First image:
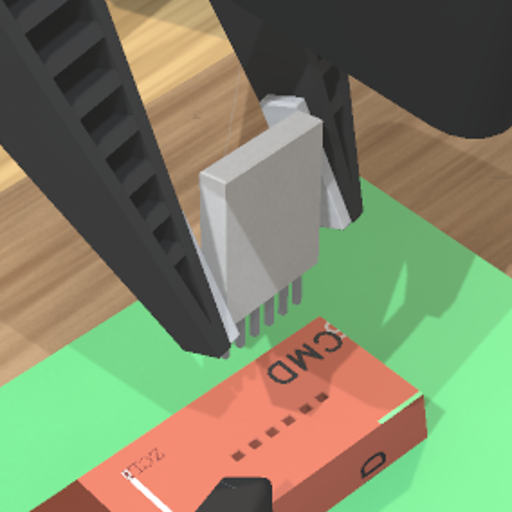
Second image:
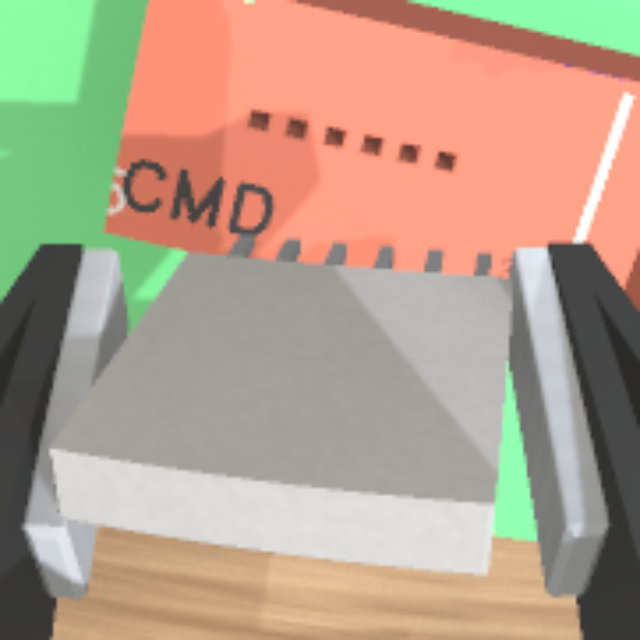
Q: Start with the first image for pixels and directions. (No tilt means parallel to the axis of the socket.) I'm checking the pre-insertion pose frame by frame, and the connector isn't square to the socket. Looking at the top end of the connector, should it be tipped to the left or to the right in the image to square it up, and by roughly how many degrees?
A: To the left, about 9°
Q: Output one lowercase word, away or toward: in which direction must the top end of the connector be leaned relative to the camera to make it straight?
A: toward
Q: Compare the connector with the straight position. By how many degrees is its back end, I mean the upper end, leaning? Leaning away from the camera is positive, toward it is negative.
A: +7°
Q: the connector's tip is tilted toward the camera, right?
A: yes
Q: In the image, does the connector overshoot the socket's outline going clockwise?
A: No.
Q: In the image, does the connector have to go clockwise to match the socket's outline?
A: Yes.
